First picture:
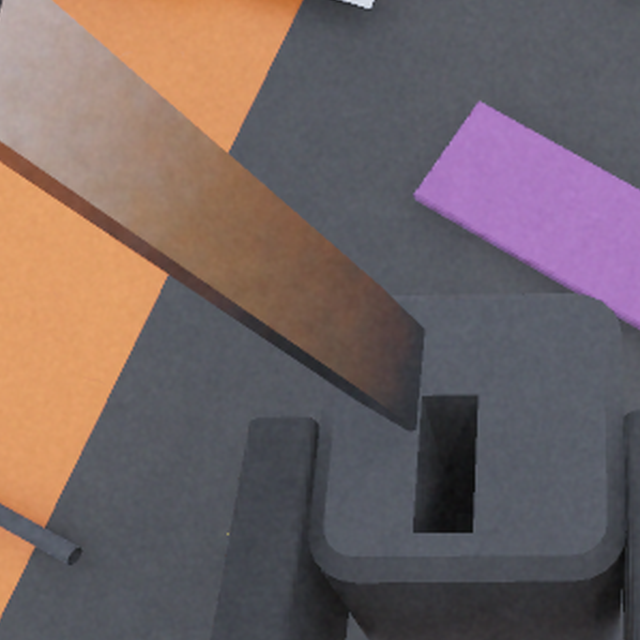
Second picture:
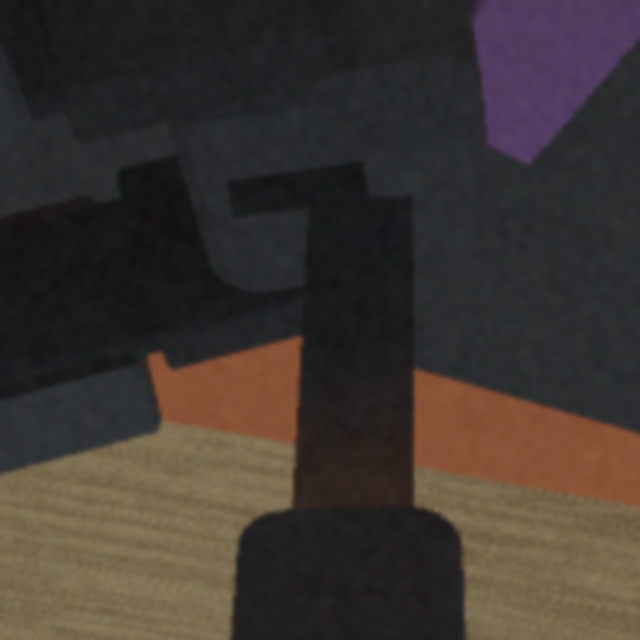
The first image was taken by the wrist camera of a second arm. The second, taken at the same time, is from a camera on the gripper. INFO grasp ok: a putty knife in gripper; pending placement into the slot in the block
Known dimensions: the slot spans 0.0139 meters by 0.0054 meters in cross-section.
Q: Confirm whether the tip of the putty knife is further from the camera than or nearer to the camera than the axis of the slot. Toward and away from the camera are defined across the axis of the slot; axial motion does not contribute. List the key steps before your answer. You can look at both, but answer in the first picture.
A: The first picture: tip at [416, 379], slot at [446, 462]
The second picture: tip at [361, 201], slot at [297, 190]
Let g be the gap along the axis, d the offset away from the first picture's camera, and s the offset to the right in the first picture
s ≈ -0.5 mm
In the first picture it looks 7.9 mm out along the axis: 0.43 g + 0.9 d = 7.9
In the second picture it looks 1.6 mm out along the axis: 0.77 g - 0.23 d + 0.59 s = 1.6
Solving: g = 4.4 mm, d = 6.7 mm
Answer: Further
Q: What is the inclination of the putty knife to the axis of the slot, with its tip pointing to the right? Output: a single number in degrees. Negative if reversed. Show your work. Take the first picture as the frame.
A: Tip at [416, 379]
30 mm back along its center line: [199, 212]
If it were straight, that would be at [351, 162]
The difference has a component of 162.7 px to the left
At about 15.24 px/mm, that's 162.7 / 15.24 = 10.7 mm
Its back end leans asin(10.7 / 30) = 21° that way, so its tip points to the right
Answer: 21
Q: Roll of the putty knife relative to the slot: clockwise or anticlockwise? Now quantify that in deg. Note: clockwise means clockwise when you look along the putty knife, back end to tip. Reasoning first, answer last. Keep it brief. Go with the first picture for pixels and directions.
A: Across its tip, its midline runs from [412, 430] to [421, 330]
Matched to the slot, that would run from [414, 430] to [418, 330]
So it's rolled about 3° clockwise
Answer: Clockwise, 3°
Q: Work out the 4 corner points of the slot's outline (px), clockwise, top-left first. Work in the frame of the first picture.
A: [421, 395], [478, 394], [473, 532], [412, 533]
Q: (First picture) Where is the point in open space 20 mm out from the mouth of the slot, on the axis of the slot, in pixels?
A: [414, 352]
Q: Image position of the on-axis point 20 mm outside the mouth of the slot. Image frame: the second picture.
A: [319, 365]
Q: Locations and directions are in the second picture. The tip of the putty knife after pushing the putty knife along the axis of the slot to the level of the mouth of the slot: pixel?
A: [356, 163]
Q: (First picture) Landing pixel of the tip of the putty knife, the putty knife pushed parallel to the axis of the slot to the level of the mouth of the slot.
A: [423, 402]
